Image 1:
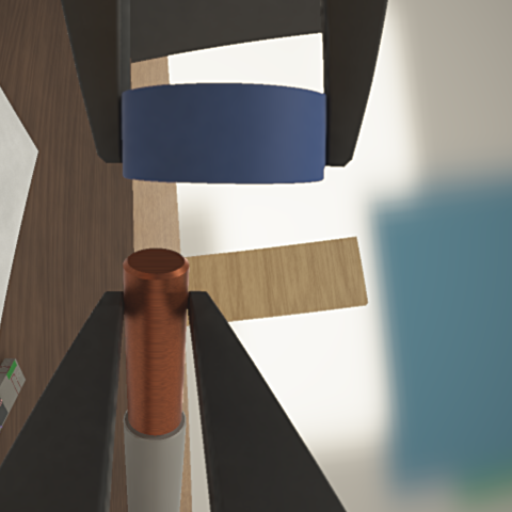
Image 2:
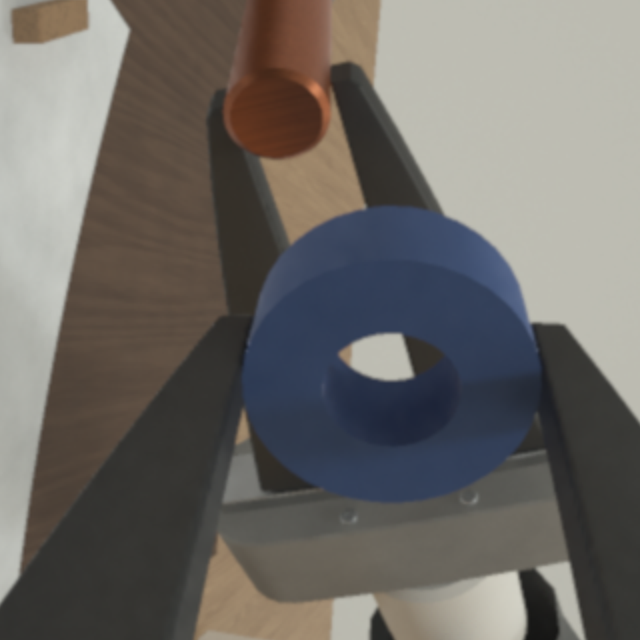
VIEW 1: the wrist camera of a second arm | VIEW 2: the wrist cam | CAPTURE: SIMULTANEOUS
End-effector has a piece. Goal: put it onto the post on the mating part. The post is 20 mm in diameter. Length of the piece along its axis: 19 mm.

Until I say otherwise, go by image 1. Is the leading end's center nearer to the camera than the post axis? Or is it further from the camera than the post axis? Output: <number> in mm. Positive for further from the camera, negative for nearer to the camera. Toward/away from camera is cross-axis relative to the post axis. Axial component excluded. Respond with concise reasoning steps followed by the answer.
Image 1: leading end at (223,176), post at (156,260)
Image 2: leading end at (391,328), post at (276,118)
Let g be the gap along the axis, d the offset away from image 1's camera, and s the offset to the right in image 1
s ≈ 16.8 mm
In image 1 it looks 19.0 mm out along the axis: 0.89 g + 0.45 d - 0.03 s = 19.0
In image 2 it looks 33.0 mm out along the axis: 0.52 g - 0.82 d - 0.24 s = 33.0
Solving: g = 33.9 mm, d = -23.7 mm
Final answer: -23.7
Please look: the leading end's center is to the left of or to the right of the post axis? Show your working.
Leading end at (223,176), post at (156,260)
Gap along the axis ≈ 33.7 mm
Pushed straight on, it lands at (215,304)
Its miss has a component of 60.6 px to the right
Scale that way ≈ 3.61 px/mm
Offset = 60.6 / 3.61 = 16.8 mm
Final answer: Right
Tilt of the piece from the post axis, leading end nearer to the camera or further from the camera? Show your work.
Leading end at (223,176)
10 mm back along its center line: (224,132)
If it were straight, that would be at (225,133)
The difference has a component of 2.1 px further from the camera
At about 0.94 px/mm, that's 2.1 / 0.94 = 2.2 mm
Its tail end leans asin(2.2 / 10) = 13° that way, so its leading end points nearer to the camera
Final answer: Nearer
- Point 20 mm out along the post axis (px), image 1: (156,196)
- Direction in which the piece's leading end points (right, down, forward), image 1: [0.01, 0.98, 0.19]
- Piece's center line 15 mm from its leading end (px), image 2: (391,379)
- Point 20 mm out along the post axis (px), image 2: (269,181)
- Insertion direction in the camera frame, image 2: [-0.06, -0.61, 0.79]
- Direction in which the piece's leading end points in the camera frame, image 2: [-0.01, -0.42, 0.91]
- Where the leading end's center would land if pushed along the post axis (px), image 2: (383,209)
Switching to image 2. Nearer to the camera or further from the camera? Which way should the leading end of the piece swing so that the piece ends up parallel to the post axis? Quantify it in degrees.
Nearer, 12 deg
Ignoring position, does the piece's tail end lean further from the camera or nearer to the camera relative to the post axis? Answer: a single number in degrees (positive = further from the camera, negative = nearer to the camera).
-12
